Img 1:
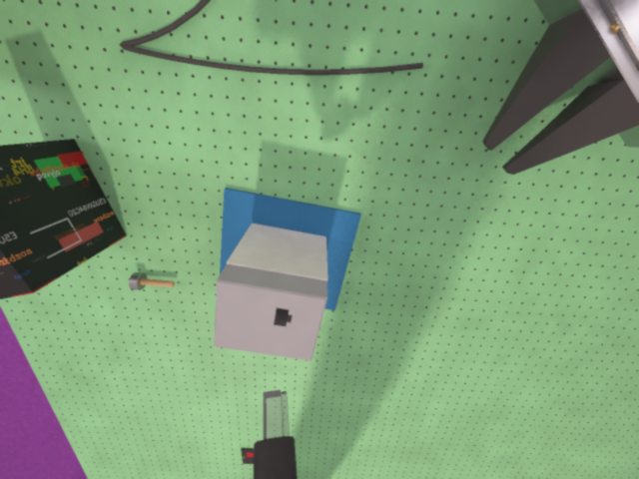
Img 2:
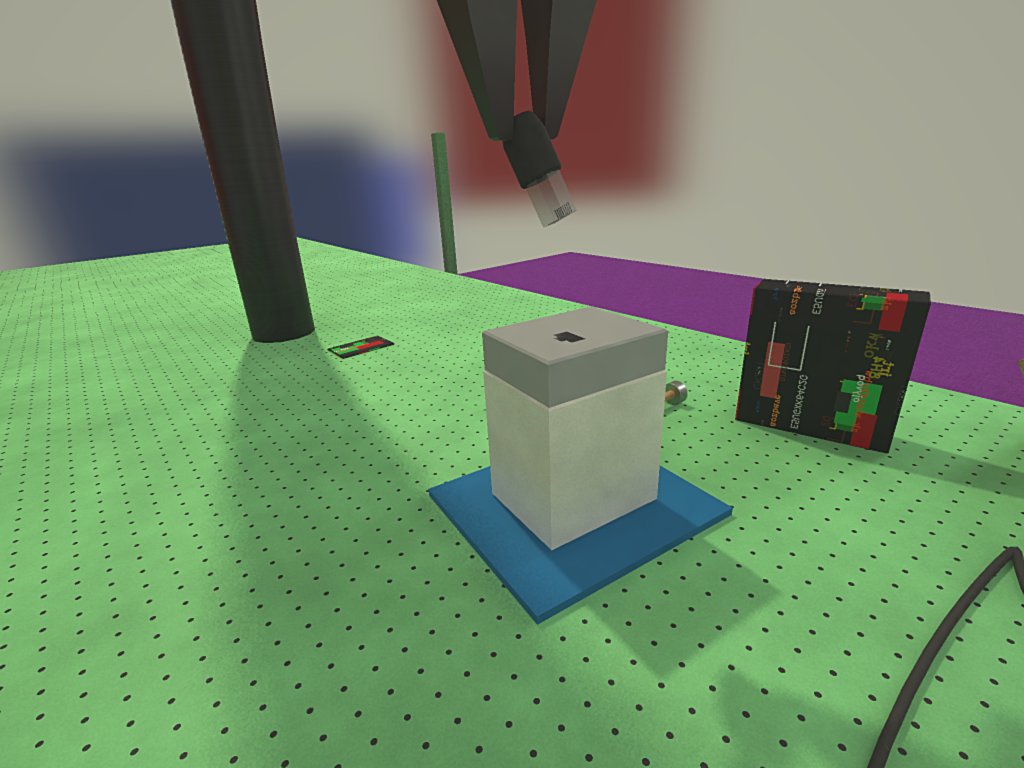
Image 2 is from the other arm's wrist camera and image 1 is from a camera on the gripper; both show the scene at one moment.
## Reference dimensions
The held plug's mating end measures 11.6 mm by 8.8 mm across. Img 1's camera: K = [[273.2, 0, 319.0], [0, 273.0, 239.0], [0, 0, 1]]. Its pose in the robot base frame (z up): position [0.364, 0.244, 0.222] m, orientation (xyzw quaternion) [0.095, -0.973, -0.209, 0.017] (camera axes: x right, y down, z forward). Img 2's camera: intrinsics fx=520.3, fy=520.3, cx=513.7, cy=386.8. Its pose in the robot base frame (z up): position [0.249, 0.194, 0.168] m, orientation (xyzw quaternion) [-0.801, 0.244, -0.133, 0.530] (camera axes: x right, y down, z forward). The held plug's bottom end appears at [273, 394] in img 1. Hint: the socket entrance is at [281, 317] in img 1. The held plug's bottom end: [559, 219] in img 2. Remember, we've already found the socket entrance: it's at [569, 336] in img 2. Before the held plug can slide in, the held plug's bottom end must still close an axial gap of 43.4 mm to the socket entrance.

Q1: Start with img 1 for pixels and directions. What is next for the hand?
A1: Swing the held plug's rear end 13 degrees left and 23 degrees toward the camera, pivoting on its tip. Turn it 11 degrees clockwise, as seen from its rear end. Shift the held plug 2.8 mm left and 1.6 mm toward the camera. Then guide it straight in.
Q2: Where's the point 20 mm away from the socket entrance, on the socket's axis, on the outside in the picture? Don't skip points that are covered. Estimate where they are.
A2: [275, 345]
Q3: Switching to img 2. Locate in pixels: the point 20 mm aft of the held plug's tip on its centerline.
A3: [535, 164]
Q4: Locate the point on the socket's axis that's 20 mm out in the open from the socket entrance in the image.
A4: [569, 285]
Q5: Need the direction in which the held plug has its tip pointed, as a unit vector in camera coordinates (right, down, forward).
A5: [0.43, 0.89, 0.17]
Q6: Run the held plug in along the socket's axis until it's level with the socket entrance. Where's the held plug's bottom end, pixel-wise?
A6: [561, 337]
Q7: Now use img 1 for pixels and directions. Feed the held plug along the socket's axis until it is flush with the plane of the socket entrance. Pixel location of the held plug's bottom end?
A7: [285, 320]
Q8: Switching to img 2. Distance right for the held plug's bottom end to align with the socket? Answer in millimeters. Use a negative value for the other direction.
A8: 3.1
